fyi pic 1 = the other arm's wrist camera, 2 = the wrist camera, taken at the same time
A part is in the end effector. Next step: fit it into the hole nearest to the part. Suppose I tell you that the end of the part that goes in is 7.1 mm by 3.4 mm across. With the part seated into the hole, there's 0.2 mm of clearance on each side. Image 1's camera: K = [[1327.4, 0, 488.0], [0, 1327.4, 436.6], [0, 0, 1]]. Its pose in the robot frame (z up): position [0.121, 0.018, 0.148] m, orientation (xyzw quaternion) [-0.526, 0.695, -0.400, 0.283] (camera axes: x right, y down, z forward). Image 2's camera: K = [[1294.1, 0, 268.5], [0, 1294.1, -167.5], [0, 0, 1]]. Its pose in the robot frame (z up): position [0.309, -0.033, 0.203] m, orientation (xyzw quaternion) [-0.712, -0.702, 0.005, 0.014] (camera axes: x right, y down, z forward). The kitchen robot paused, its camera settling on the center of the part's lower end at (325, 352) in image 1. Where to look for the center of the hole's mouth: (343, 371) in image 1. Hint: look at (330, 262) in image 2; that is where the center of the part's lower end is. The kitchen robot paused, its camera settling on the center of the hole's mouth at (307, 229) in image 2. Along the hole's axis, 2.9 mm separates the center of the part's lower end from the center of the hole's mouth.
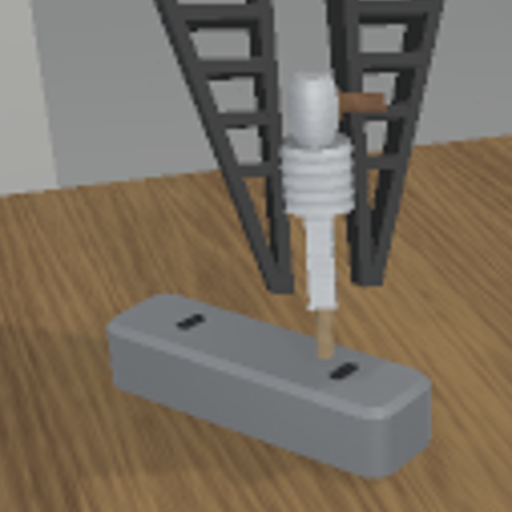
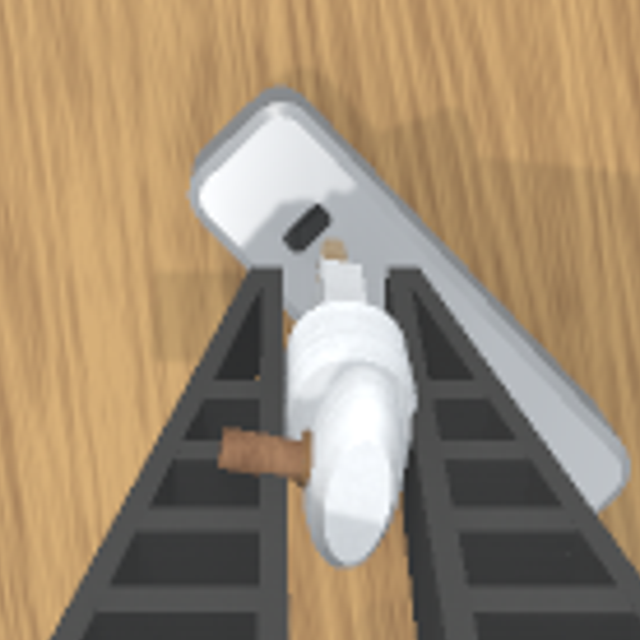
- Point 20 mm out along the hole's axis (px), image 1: (340, 283)
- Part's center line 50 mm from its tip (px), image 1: (314, 109)
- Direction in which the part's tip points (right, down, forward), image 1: [-0.01, 0.91, 0.42]
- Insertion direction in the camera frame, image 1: [-0.03, 0.85, 0.52]
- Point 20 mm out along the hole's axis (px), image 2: (314, 272)
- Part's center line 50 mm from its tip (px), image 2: (353, 464)
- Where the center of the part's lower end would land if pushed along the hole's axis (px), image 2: (329, 256)
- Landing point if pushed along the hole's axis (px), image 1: (326, 364)
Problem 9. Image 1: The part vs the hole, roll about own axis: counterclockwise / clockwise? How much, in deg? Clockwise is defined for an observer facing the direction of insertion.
Counterclockwise, 36 deg
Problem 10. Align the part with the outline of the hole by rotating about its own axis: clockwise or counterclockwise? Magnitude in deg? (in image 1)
Clockwise, 36 deg
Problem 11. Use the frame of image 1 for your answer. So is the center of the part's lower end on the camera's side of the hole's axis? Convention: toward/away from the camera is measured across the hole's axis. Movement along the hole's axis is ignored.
No
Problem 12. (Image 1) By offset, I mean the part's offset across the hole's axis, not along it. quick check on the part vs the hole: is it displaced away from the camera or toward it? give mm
away from the camera, 3 mm
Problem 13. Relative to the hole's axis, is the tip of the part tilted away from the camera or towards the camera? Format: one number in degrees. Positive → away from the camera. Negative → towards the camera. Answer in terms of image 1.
-6
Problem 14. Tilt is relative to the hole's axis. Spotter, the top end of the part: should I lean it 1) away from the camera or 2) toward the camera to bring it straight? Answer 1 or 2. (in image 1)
2
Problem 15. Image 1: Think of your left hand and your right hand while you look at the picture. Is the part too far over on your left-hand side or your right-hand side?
It's too far over on the left-hand side.
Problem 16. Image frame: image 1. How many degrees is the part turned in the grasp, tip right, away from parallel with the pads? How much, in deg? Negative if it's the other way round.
0
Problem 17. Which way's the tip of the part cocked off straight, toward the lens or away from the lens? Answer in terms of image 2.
Toward
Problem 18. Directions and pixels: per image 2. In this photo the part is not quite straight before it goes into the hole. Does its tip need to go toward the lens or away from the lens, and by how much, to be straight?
Away from the lens, 6°
